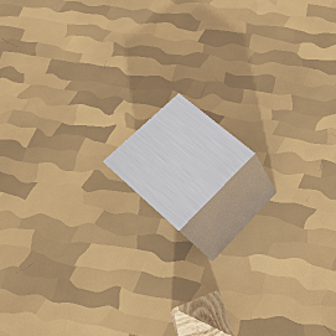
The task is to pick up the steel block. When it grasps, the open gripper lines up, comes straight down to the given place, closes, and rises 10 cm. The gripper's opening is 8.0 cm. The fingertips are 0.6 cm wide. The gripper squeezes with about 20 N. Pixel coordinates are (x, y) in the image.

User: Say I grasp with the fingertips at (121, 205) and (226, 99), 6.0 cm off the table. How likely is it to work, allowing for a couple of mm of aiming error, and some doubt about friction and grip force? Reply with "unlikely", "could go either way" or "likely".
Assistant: could go either way
